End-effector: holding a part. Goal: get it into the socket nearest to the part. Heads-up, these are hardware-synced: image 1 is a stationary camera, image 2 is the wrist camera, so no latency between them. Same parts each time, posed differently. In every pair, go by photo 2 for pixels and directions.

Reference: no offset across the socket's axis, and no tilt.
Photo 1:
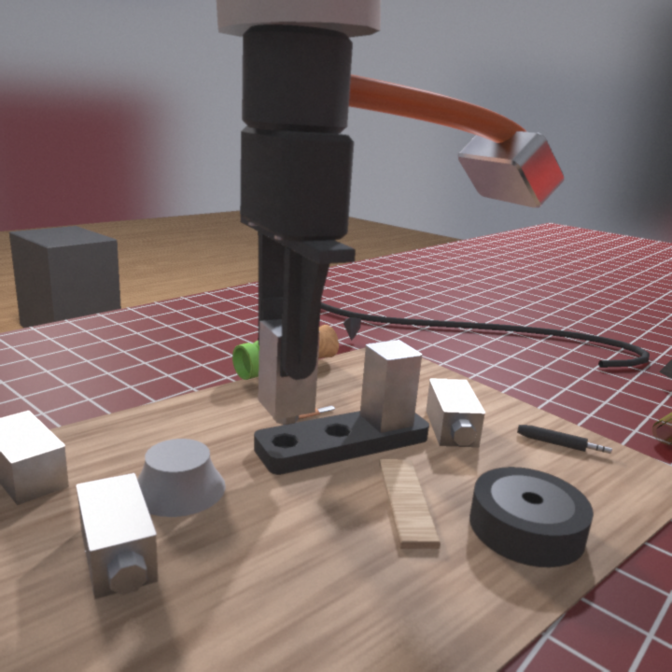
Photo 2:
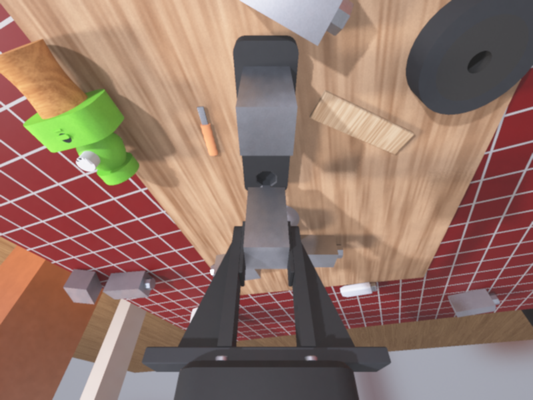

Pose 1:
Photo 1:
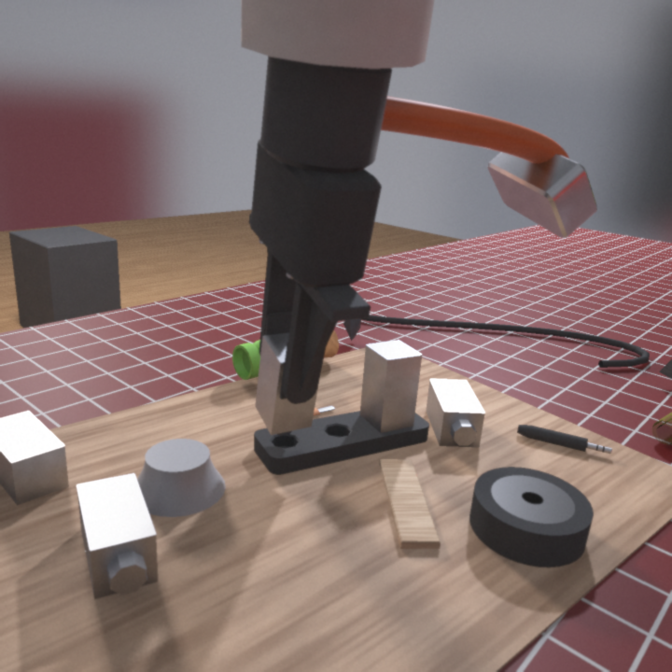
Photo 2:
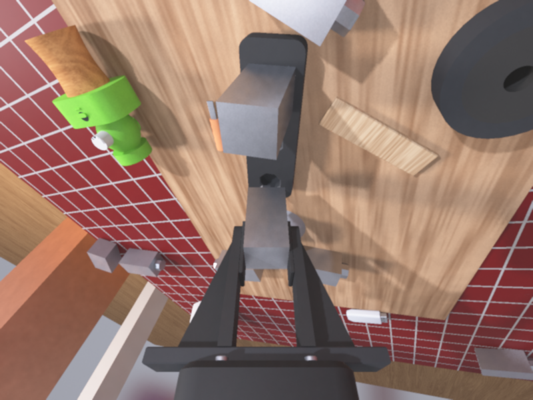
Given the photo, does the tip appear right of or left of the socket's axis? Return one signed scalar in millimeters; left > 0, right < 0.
0
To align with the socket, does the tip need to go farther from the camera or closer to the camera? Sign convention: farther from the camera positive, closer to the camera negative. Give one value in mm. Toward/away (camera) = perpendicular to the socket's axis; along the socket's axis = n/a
-2
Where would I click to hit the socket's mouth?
[270, 182]
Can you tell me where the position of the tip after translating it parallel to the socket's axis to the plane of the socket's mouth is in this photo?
[269, 184]
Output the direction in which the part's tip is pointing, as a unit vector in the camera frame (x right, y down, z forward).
[0.00, -0.72, 0.69]

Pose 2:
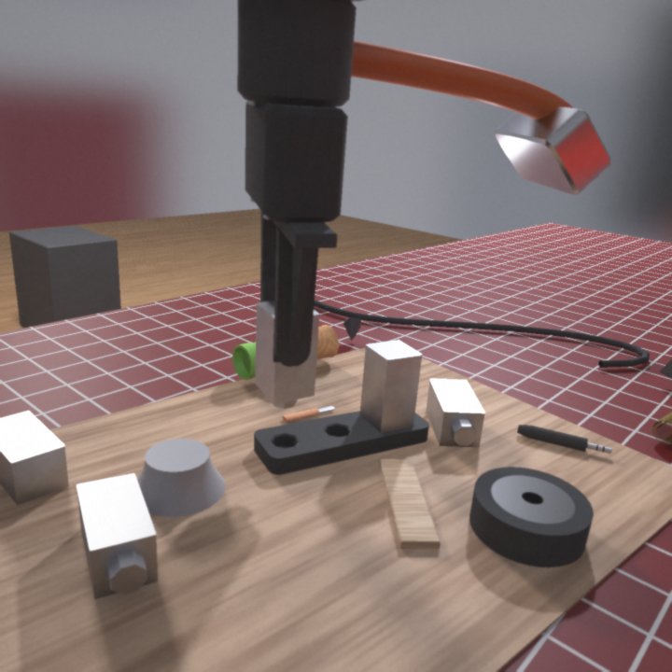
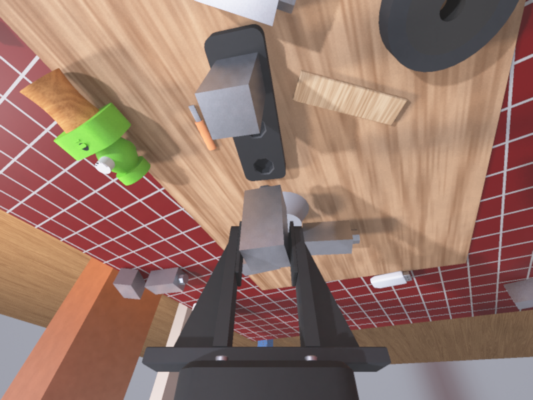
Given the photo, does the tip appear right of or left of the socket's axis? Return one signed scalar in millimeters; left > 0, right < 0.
-4
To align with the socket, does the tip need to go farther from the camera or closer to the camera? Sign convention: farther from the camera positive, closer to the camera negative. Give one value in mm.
-2
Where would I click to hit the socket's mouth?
[263, 166]
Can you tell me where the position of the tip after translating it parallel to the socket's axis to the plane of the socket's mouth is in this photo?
[268, 169]
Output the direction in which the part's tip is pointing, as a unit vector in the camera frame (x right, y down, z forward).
[0.00, -0.72, 0.69]
